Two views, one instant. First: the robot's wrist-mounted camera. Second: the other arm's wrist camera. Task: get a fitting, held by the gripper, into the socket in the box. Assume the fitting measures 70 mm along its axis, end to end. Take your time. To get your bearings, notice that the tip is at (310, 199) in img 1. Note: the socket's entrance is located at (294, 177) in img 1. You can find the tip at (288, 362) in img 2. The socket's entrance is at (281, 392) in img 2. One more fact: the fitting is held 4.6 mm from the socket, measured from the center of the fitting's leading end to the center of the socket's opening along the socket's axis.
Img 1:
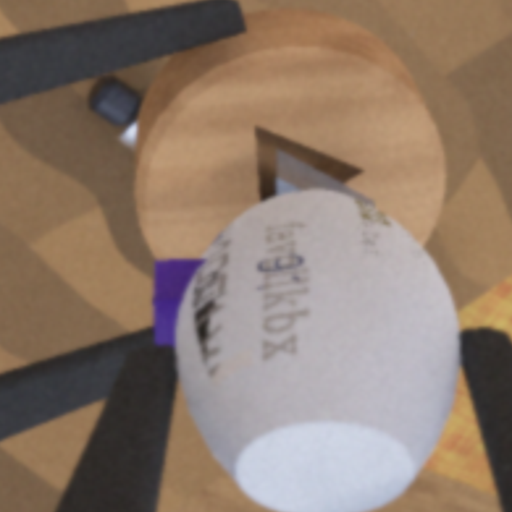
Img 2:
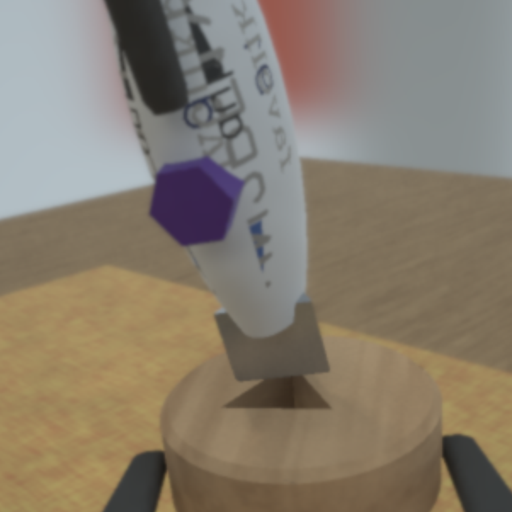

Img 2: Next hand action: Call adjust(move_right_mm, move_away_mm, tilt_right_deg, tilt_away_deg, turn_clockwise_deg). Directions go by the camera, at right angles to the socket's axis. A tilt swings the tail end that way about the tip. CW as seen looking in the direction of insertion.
adjust(-1.5, -1.4, 10, 4, -3)
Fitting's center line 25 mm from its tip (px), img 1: (313, 269)
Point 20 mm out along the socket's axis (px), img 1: (311, 250)
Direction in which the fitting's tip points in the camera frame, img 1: [-0.02, -0.34, 0.94]
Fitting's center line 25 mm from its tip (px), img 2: (245, 218)
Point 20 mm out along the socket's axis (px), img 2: (271, 275)
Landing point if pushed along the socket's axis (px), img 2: (290, 387)
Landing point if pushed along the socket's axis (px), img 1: (306, 183)
